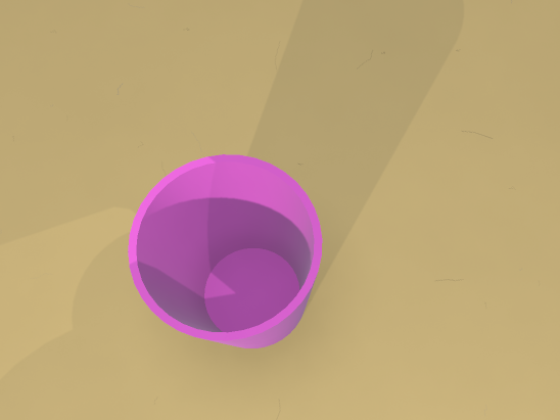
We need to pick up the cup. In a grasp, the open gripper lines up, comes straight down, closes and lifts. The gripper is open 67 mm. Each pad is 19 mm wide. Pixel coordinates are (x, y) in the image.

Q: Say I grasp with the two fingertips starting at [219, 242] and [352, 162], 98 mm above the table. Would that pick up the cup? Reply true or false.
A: false
